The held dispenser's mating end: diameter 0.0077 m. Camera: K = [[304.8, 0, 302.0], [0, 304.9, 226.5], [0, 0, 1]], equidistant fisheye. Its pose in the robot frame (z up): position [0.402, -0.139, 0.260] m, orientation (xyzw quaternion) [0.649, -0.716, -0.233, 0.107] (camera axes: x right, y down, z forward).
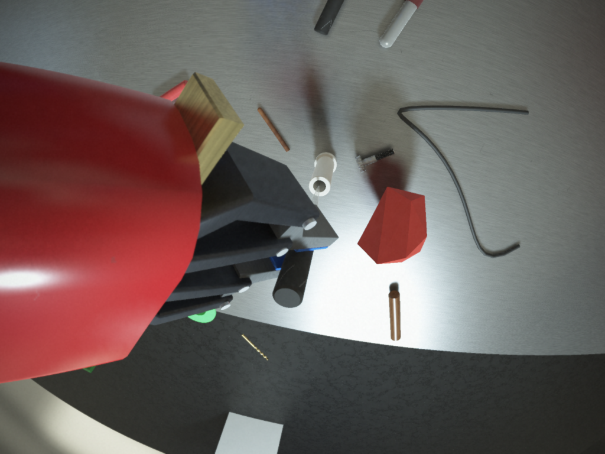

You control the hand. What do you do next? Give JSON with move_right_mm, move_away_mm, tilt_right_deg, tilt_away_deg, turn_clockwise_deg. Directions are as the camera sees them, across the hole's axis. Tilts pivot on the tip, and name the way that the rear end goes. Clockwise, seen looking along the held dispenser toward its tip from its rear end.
{"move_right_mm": 0.3, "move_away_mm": 0.2, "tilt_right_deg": 0, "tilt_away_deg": 0, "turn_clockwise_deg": 0}
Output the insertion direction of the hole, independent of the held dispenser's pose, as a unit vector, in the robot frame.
[0.00, 0.00, -1.00]
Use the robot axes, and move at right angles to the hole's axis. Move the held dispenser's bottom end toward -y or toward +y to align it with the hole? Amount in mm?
0.2 mm -y
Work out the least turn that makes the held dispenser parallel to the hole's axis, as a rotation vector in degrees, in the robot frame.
[0, 0, 0]
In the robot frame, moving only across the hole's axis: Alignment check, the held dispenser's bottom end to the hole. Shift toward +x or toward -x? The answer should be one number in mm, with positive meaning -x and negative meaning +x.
0.3
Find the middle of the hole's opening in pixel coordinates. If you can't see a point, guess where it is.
[319, 186]
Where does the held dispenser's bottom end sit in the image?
[318, 186]
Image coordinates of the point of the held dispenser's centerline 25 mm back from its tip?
[314, 200]
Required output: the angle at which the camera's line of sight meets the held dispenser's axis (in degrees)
22
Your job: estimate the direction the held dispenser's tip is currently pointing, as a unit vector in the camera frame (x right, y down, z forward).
[0.15, -0.47, 0.87]
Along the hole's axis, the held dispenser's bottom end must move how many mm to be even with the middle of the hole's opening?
1.2 mm
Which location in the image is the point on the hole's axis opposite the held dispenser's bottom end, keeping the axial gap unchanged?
[319, 186]
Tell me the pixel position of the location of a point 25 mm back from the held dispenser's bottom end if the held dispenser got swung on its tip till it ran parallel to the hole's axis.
[315, 200]
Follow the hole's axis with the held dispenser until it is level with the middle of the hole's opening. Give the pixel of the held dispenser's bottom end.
[319, 186]
